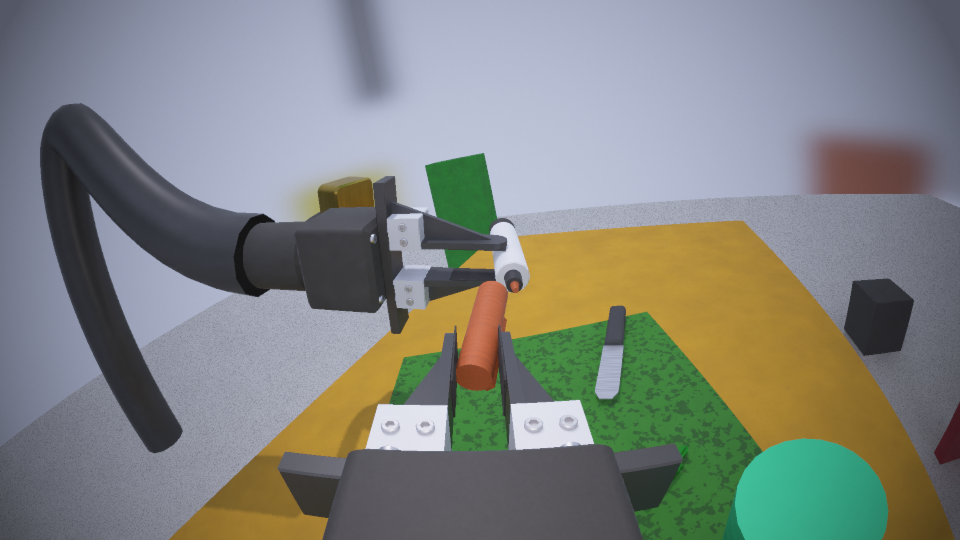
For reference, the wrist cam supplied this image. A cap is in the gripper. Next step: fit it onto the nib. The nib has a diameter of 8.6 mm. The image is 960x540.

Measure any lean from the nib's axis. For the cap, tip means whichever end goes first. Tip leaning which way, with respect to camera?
Toward the camera.
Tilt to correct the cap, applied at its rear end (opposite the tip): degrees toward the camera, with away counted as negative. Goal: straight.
7°
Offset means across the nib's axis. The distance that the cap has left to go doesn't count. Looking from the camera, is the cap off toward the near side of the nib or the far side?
Near side
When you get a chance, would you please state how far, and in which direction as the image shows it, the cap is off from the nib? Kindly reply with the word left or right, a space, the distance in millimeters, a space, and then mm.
left 9.8 mm
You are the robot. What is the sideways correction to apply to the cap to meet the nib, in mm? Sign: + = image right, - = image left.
+9.8 mm
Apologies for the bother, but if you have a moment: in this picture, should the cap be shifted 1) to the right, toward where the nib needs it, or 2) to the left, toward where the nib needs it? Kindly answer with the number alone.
1
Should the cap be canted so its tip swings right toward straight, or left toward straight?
Left
